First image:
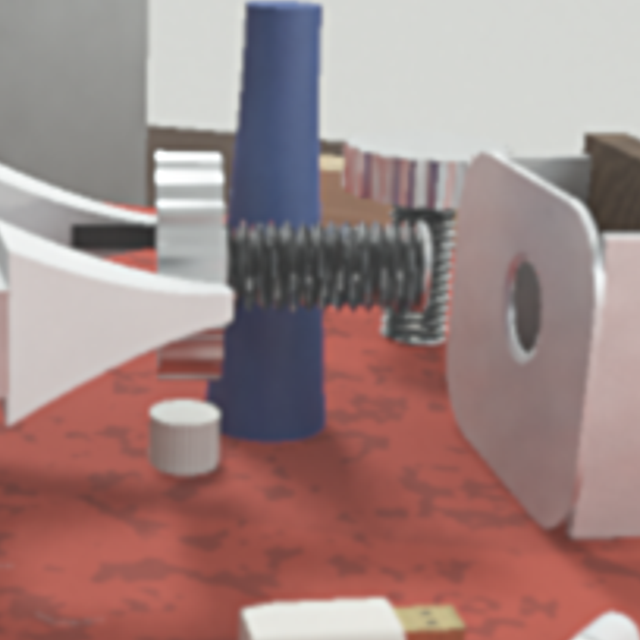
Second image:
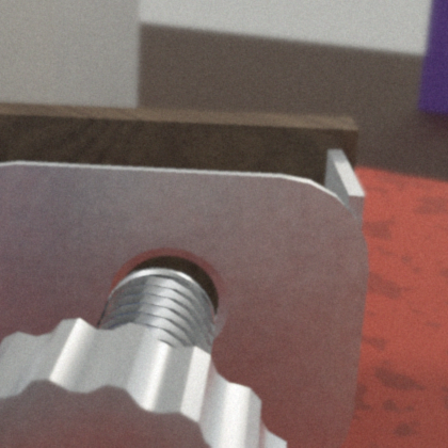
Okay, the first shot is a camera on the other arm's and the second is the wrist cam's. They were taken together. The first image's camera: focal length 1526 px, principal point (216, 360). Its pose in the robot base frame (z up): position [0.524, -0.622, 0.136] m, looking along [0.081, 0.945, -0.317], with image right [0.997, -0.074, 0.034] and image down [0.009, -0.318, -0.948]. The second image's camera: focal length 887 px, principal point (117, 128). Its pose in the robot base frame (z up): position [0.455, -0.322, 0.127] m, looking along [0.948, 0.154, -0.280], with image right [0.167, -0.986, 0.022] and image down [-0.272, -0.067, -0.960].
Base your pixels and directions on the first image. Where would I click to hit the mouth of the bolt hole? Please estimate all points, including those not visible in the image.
(521, 307)
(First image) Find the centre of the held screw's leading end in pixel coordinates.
(424, 267)
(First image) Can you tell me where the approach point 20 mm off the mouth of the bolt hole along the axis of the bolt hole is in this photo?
(433, 308)
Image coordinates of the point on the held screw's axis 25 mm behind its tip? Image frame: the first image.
(308, 267)
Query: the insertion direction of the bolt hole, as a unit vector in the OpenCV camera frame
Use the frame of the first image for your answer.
[0.99, -0.02, 0.15]
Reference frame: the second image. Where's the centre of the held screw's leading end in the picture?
(160, 316)
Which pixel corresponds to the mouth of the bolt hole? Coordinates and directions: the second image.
(168, 303)
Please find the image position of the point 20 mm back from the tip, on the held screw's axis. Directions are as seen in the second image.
(141, 379)
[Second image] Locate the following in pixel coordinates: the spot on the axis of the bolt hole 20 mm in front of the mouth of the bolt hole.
(164, 354)
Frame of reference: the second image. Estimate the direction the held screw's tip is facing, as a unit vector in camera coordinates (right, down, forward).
[0.20, -0.29, 0.94]
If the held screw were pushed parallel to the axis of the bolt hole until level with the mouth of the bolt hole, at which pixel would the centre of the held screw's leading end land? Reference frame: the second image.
(165, 262)
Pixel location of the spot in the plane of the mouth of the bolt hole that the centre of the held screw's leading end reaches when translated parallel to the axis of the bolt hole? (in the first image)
(524, 266)
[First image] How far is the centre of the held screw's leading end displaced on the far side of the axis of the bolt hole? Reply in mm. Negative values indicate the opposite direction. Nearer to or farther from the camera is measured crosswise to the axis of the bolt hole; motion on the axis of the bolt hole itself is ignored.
-2
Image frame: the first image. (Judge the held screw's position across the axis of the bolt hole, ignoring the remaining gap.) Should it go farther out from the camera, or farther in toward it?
Farther out from the camera, 2 mm.
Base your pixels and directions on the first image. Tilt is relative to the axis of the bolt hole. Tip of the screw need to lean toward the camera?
No
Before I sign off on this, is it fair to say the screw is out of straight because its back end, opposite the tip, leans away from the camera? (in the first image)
Yes
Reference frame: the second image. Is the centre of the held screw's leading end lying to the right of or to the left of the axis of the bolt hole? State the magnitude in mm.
1 mm left
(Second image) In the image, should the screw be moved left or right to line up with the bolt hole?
Right
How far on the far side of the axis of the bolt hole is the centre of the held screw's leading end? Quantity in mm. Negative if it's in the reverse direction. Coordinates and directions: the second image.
-9
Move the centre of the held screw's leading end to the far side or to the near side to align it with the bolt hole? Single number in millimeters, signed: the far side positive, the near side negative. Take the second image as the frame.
+9
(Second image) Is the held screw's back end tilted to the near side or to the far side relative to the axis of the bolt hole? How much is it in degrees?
1.5 degrees to the far side
